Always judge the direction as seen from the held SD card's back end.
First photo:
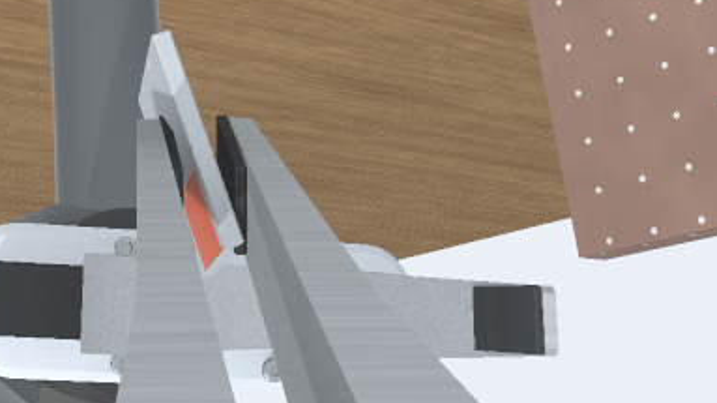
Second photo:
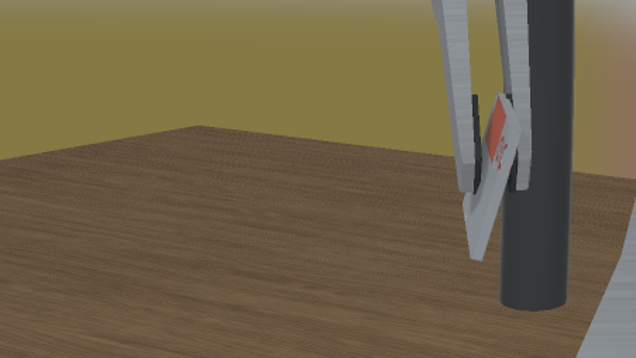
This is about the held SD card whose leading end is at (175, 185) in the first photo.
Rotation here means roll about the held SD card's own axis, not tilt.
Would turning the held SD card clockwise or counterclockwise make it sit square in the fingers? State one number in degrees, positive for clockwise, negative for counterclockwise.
17
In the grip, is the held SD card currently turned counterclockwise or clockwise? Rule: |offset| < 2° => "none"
counterclockwise
